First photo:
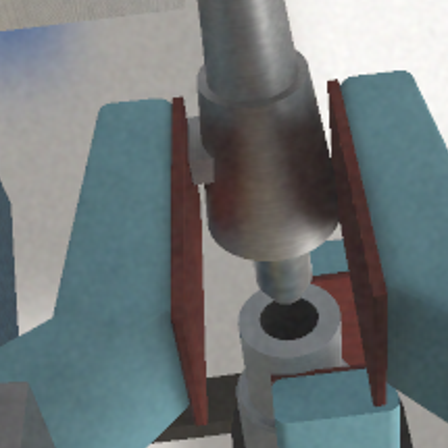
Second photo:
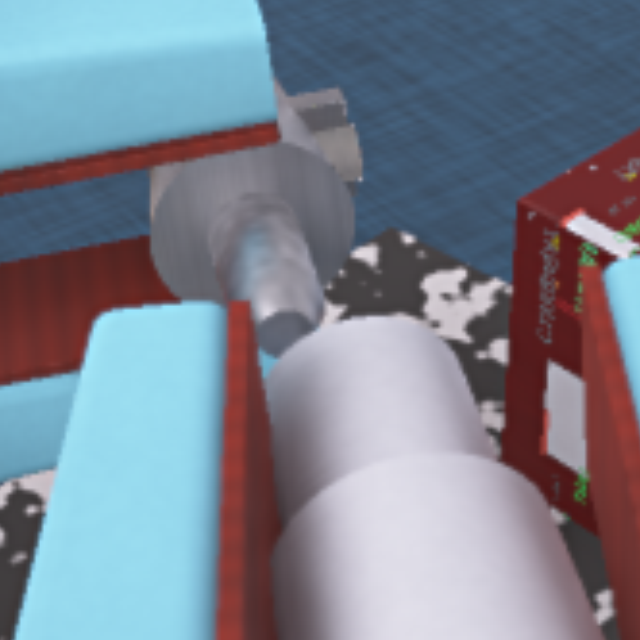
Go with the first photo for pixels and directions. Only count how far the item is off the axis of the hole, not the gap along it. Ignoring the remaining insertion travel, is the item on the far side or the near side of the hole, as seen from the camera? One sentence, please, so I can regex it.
It is on the near side.

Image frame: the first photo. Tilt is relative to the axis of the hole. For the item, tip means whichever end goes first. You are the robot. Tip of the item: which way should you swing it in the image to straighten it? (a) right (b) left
b

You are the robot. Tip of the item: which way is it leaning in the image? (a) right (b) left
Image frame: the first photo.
a
